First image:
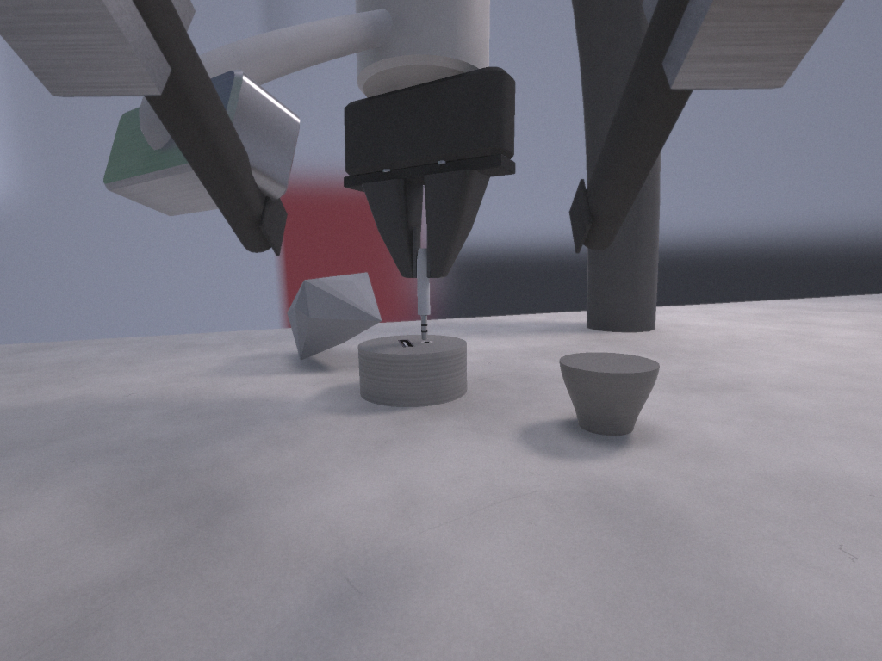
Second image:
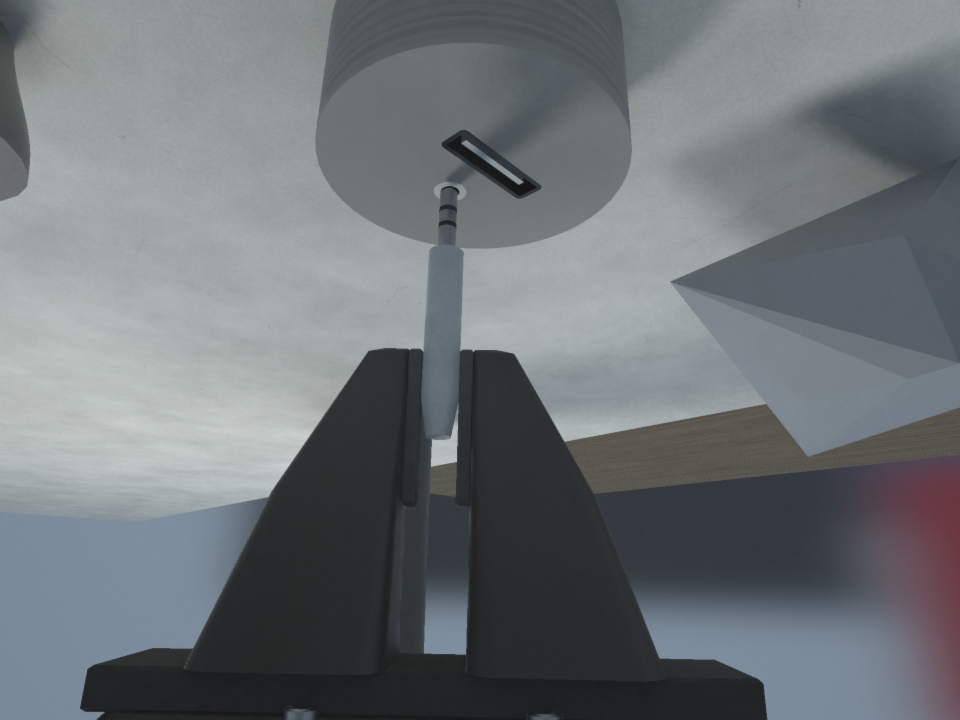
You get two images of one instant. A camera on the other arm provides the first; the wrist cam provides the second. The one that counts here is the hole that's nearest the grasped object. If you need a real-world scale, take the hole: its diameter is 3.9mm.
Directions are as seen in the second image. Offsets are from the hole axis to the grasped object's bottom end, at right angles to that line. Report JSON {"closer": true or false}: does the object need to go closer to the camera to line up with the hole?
{"closer": false}

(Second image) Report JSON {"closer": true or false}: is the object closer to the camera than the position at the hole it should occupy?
{"closer": true}

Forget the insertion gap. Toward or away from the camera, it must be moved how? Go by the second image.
Away from the camera
